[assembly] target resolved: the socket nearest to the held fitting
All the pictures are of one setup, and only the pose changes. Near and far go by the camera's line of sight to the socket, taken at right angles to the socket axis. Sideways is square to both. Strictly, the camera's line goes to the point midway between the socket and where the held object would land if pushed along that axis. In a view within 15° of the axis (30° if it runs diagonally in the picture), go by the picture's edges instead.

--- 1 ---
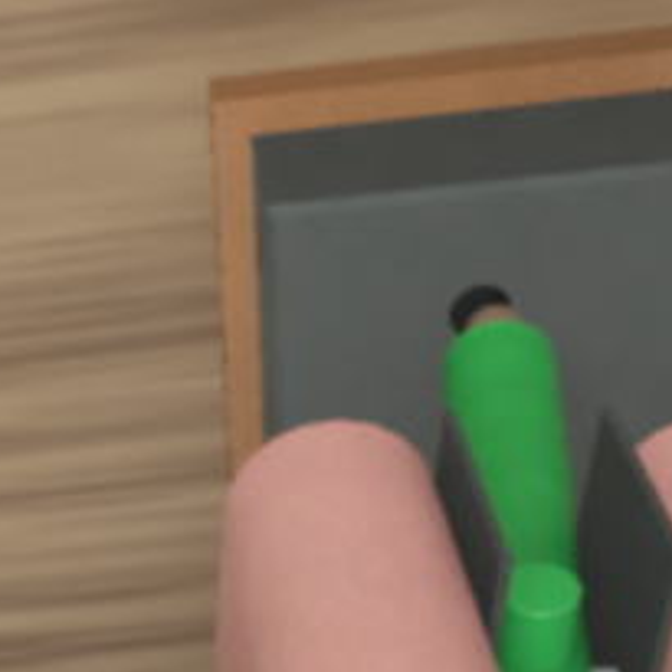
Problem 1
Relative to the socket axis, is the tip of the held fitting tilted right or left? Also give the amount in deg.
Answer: right, 7.8°
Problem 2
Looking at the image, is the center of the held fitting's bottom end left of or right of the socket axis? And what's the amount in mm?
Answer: right, 0.6 mm
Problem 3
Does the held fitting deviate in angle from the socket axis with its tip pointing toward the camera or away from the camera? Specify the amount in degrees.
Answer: toward, 1.1°

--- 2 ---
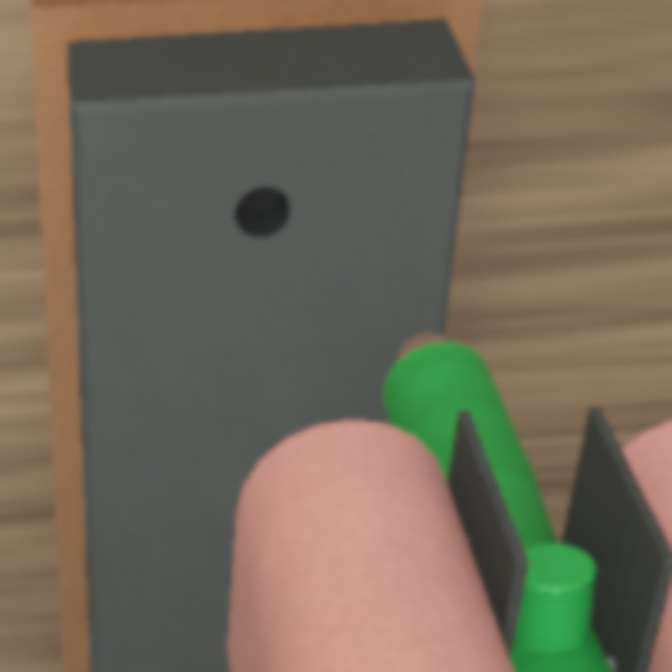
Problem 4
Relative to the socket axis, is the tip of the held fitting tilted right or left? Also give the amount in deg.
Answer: left, 0.9°
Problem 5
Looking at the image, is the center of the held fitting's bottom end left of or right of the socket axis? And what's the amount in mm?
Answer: right, 8.8 mm
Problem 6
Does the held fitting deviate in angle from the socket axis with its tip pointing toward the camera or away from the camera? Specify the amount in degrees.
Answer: away, 2.3°

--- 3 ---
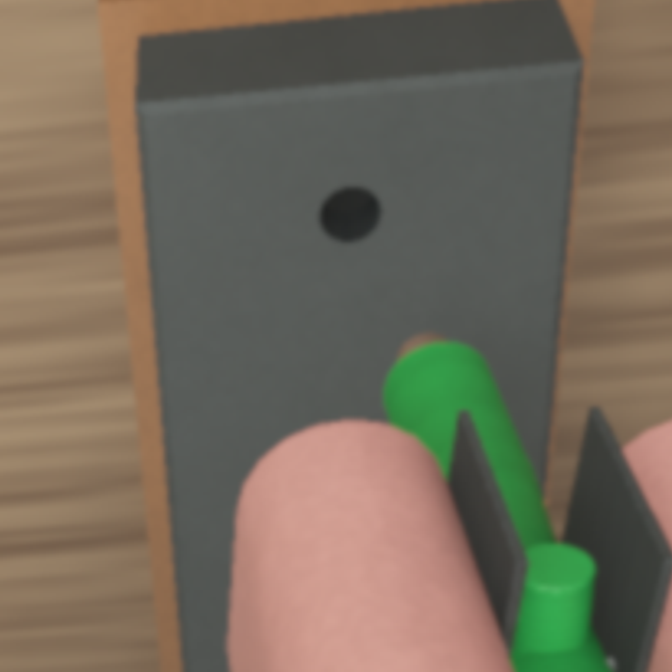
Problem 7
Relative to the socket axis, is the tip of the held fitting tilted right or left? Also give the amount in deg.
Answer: left, 4.7°
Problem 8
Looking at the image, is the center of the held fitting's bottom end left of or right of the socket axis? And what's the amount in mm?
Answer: right, 3.6 mm
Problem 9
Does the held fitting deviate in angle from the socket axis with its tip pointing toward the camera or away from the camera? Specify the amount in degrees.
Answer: away, 1.7°

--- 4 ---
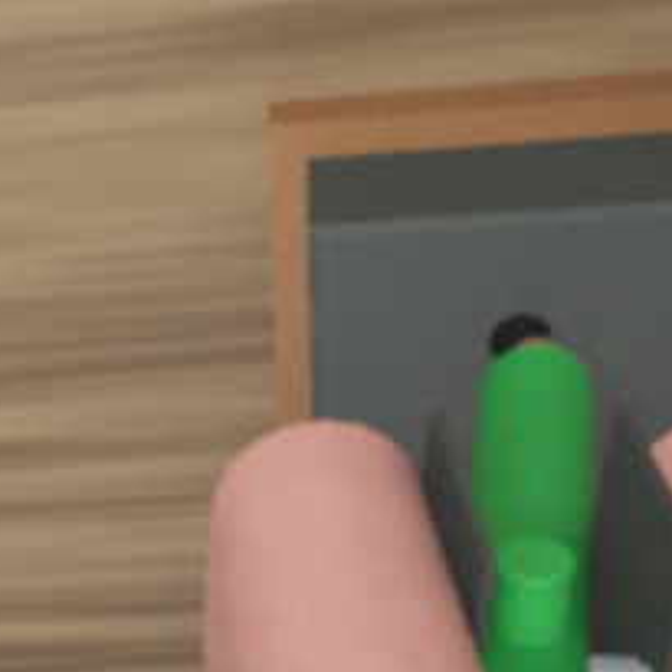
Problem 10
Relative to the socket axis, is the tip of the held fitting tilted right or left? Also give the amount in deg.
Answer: right, 6.5°
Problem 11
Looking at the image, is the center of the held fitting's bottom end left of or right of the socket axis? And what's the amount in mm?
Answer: right, 0.8 mm
